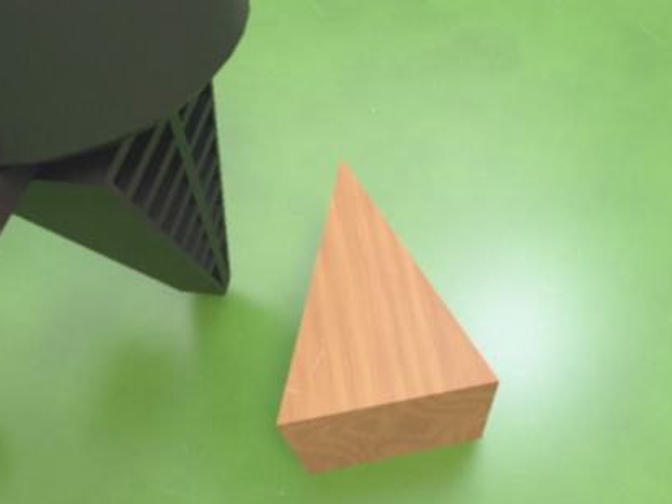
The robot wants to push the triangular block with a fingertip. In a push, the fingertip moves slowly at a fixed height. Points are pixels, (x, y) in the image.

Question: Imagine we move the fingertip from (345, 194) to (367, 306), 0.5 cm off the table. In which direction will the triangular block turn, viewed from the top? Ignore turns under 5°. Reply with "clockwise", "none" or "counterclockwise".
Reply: none
